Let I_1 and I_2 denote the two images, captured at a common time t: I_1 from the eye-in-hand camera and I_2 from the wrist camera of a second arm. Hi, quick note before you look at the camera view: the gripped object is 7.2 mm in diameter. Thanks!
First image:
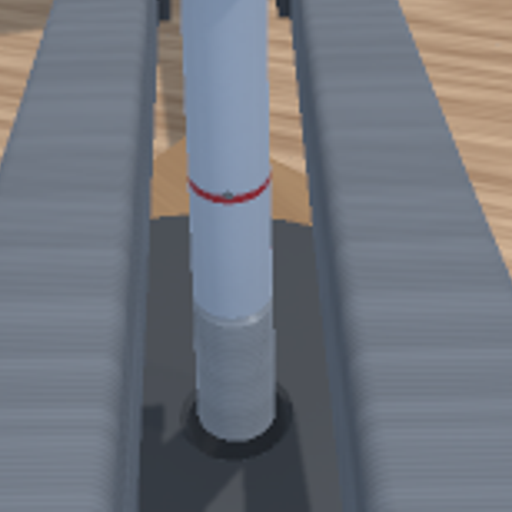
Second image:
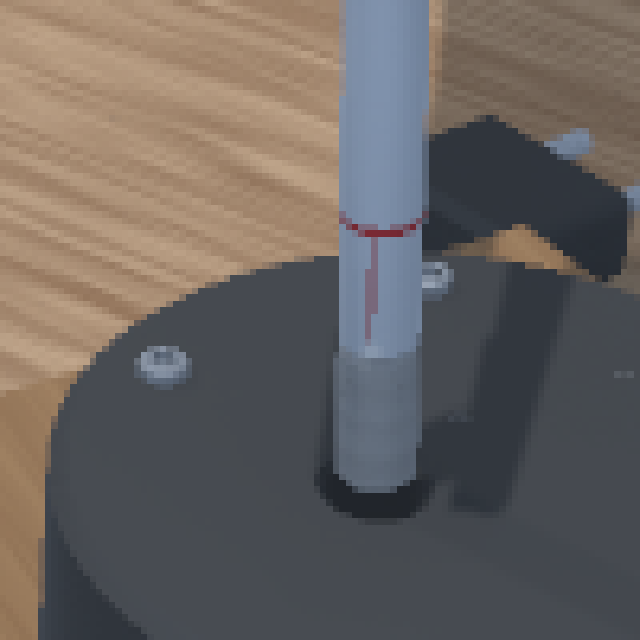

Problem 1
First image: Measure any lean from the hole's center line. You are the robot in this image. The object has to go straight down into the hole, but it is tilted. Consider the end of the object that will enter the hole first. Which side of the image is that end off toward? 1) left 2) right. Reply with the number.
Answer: 1
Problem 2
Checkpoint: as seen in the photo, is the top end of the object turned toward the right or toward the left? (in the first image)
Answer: right
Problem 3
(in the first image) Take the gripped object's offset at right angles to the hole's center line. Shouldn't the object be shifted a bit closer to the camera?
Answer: No
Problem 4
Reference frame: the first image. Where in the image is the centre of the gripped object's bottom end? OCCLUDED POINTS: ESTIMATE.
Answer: (236, 418)
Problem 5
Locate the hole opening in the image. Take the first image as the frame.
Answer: (236, 413)
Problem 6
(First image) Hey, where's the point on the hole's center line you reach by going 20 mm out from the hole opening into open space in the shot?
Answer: (213, 238)
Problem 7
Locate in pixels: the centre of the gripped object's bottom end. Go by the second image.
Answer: (376, 476)
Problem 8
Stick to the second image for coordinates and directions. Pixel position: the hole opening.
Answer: (375, 485)
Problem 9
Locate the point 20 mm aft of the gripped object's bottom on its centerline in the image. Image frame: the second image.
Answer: (380, 284)
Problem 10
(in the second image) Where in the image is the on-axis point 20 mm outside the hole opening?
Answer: (397, 295)
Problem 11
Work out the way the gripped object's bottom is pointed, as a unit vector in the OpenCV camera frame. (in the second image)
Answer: [-0.04, 0.87, 0.49]
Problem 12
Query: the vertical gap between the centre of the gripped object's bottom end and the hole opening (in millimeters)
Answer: 0.4
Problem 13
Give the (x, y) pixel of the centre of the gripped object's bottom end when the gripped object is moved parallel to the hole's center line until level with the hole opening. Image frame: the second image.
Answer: (376, 479)
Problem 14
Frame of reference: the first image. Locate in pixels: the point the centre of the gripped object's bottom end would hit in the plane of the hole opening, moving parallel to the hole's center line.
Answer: (237, 421)
